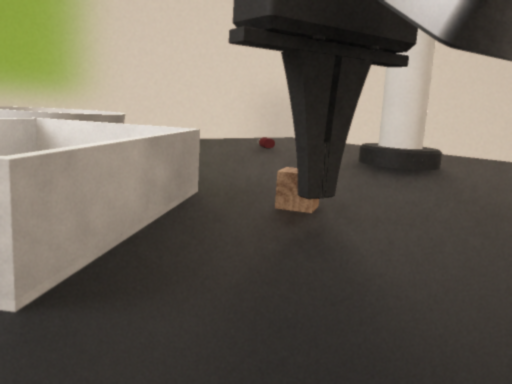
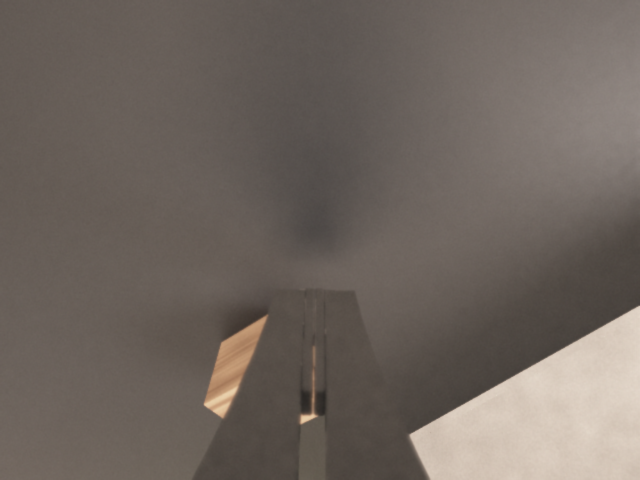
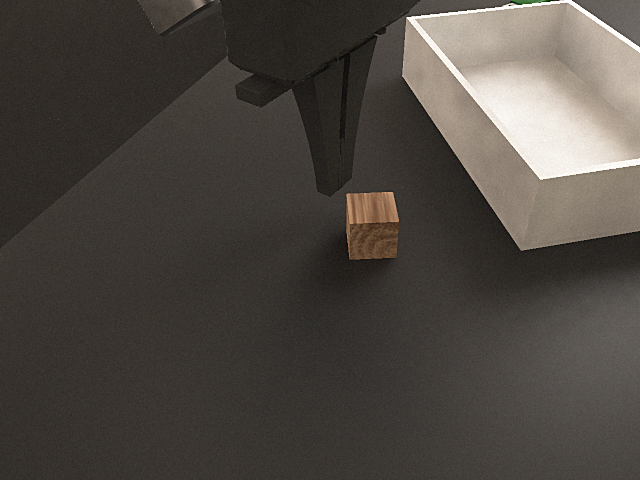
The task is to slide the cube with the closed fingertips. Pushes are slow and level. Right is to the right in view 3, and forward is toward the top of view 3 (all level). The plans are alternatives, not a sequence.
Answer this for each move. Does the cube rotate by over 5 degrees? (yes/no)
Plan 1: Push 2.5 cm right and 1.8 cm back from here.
yes
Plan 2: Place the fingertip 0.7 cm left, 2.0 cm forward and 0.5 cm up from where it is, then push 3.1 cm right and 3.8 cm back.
yes
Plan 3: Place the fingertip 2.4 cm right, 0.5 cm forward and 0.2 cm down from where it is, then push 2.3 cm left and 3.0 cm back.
yes
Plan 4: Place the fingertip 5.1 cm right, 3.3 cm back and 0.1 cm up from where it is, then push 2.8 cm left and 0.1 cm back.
yes
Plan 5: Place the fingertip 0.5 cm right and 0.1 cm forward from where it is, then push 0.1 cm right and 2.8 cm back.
yes
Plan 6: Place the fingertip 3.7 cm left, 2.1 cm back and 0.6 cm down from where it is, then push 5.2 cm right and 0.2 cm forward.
yes
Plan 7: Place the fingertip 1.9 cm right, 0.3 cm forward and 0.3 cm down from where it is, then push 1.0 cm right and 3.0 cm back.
yes
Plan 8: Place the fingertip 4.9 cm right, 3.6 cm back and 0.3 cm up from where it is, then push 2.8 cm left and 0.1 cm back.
yes
